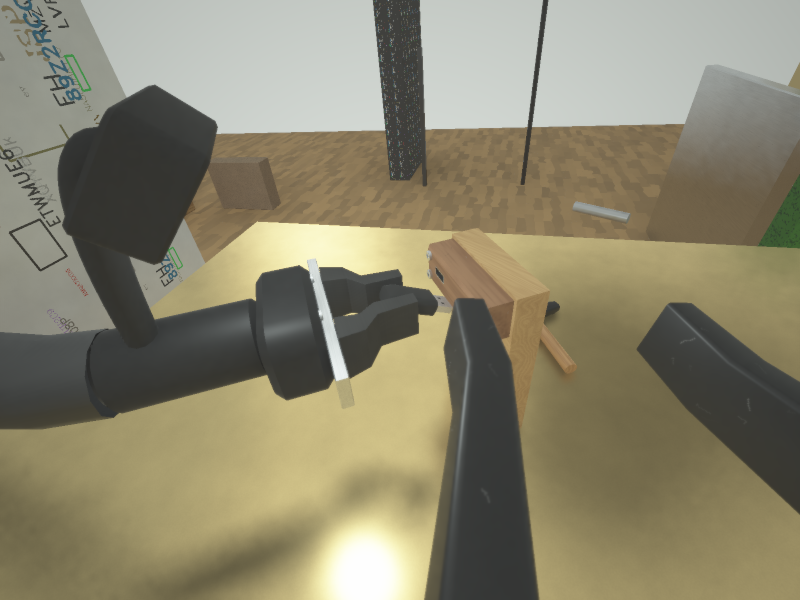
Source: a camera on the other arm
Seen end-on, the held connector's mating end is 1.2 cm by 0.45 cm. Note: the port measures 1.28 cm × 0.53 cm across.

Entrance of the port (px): (439, 275)
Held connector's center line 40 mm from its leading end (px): (388, 297)
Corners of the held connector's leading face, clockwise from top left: (444, 296), (453, 307), (450, 313), (441, 302)
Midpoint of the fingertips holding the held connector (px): (408, 300)
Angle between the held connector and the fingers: 25.0°
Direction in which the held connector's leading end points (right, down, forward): [0.88, 0.11, 0.47]
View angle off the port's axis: 71.6°
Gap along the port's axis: 5.2 mm
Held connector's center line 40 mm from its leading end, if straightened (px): (383, 322)
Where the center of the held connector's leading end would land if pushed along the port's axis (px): (455, 302)
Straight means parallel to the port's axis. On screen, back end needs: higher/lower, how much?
Lower, 19.3°
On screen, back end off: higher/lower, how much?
Higher, 19.3°
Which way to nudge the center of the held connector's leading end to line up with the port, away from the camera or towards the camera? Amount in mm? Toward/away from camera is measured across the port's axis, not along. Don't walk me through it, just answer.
Away, 15.2 mm
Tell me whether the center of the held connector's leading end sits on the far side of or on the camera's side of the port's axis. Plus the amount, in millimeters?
Camera's side, 15.2 mm
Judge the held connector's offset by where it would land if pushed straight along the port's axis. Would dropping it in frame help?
No
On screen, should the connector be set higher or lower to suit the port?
higher
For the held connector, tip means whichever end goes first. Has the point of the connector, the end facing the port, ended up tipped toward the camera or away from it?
Away from it
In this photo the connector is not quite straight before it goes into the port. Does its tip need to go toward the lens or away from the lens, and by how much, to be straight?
Toward the lens, 18.5°
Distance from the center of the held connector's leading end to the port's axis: 24.5 mm
